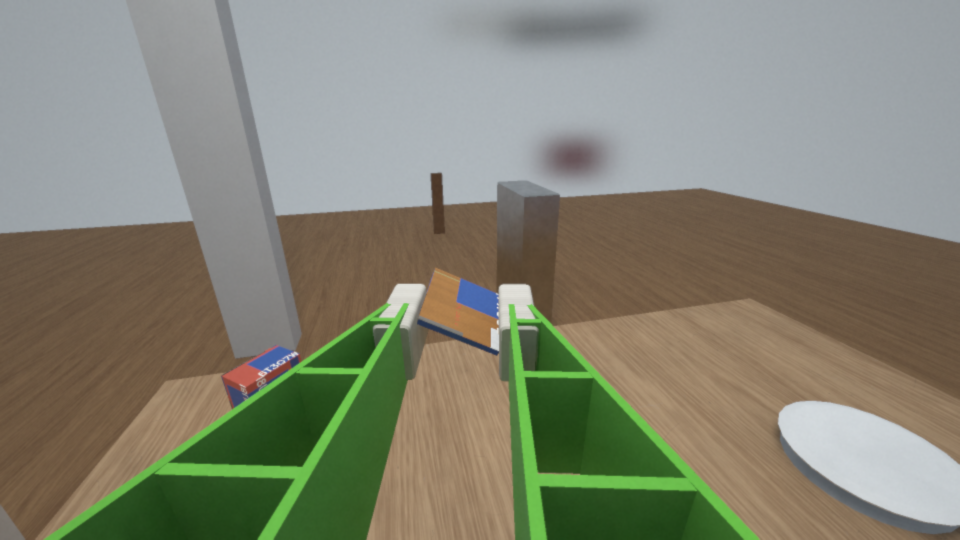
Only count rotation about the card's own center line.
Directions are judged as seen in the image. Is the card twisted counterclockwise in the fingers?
no

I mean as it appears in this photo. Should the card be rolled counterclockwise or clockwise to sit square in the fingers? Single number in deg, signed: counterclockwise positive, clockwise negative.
25.3
